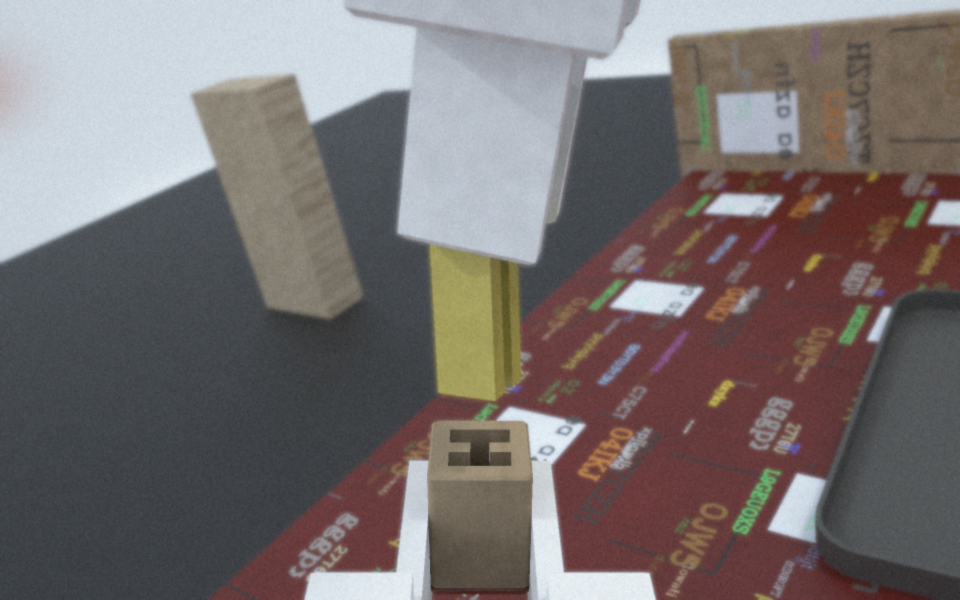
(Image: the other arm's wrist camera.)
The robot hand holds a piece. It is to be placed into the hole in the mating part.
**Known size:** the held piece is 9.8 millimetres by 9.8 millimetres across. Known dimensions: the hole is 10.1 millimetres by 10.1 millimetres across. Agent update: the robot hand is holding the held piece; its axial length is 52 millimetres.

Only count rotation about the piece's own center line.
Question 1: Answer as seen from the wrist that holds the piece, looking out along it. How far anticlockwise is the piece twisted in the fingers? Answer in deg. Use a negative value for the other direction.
-12.2
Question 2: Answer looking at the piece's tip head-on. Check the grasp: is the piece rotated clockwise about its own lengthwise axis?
no
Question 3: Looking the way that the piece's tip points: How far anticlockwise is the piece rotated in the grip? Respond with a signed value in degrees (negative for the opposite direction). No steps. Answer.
-12.2
